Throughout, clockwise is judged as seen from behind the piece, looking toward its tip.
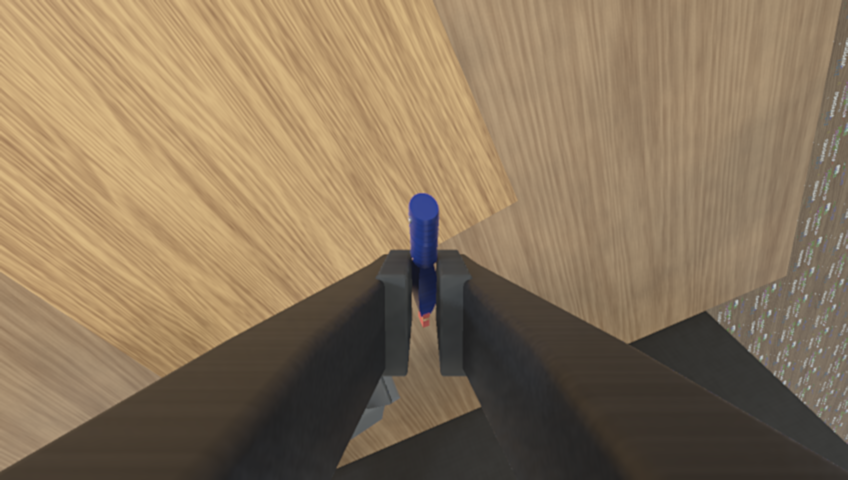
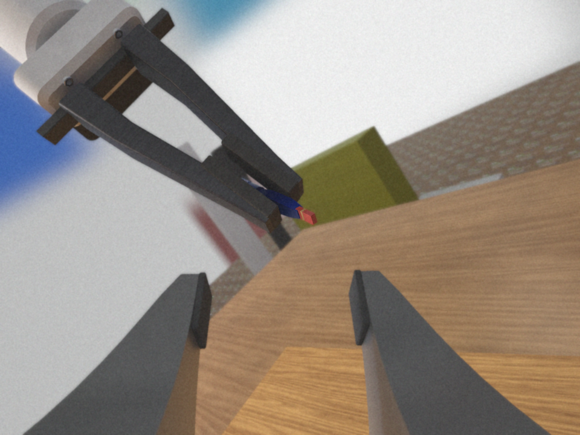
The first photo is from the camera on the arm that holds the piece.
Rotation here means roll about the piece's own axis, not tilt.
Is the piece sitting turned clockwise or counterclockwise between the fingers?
Counterclockwise
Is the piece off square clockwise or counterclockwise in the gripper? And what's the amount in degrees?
21° counterclockwise
